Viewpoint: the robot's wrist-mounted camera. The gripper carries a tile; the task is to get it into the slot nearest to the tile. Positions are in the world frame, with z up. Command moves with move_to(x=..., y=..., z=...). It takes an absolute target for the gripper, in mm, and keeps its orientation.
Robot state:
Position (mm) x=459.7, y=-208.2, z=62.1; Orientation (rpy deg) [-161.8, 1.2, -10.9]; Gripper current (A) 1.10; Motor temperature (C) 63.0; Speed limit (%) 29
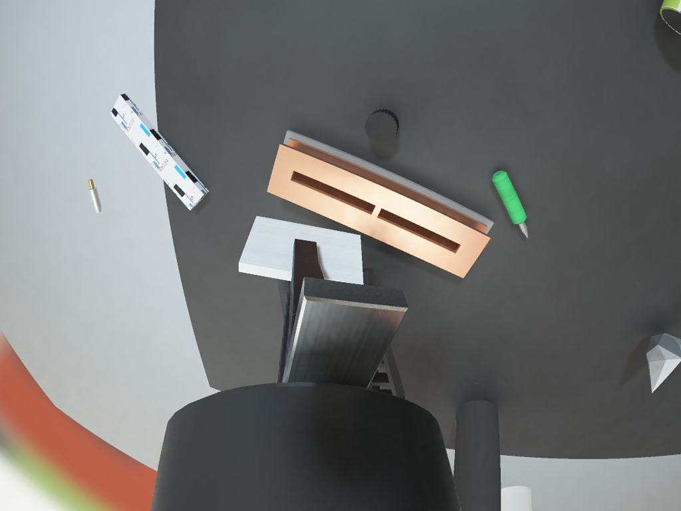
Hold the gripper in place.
move_to(x=459.7, y=-208.2, z=62.1)
